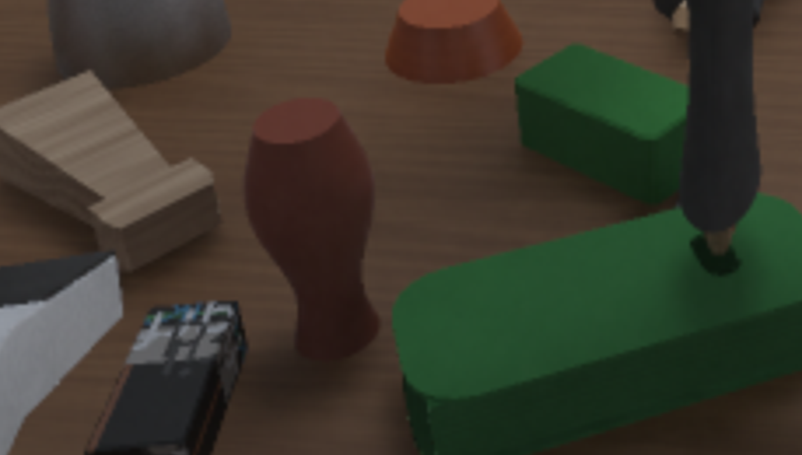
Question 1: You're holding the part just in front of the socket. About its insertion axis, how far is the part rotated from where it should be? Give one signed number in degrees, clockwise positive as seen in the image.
+28°
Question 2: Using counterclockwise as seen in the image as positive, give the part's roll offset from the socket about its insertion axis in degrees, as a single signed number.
-28
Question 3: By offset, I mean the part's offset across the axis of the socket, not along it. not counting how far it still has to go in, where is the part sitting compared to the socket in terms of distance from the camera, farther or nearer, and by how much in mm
nearer, 2.4 mm
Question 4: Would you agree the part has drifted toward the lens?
Yes
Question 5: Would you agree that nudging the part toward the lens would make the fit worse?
Yes
